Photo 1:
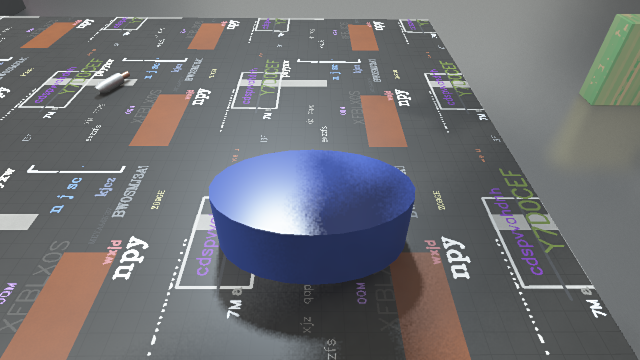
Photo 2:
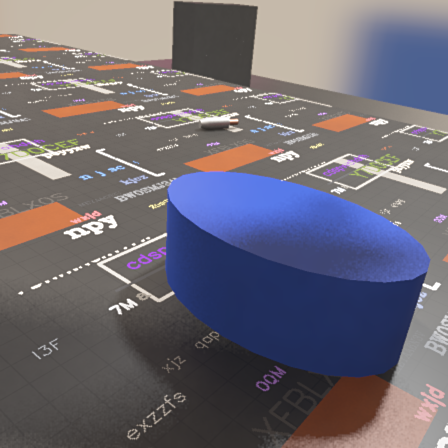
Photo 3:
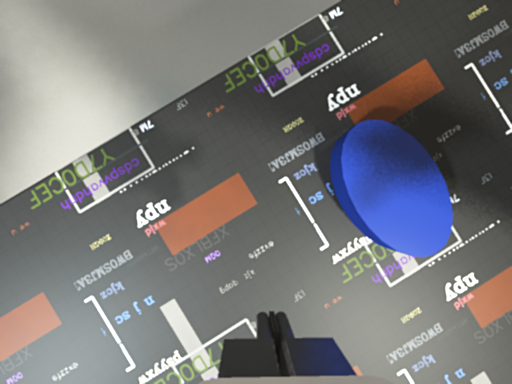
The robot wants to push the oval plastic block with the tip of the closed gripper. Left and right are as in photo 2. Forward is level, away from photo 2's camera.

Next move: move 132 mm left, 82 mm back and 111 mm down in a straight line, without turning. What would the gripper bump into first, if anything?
Nothing
